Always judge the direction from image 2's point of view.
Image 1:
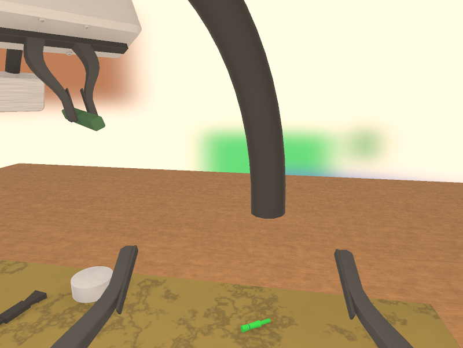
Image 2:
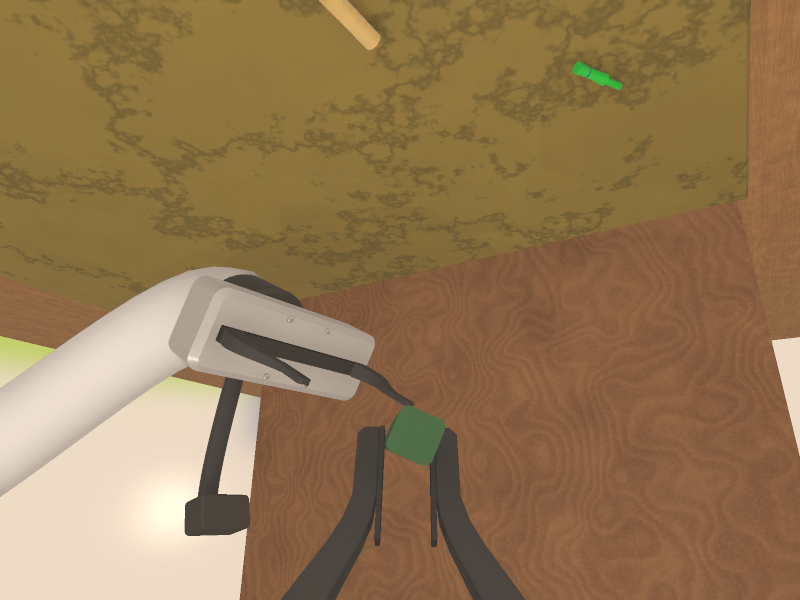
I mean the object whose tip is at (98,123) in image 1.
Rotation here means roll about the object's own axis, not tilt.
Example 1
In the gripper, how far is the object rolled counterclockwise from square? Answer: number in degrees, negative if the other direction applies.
-22
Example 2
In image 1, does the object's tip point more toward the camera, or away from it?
toward
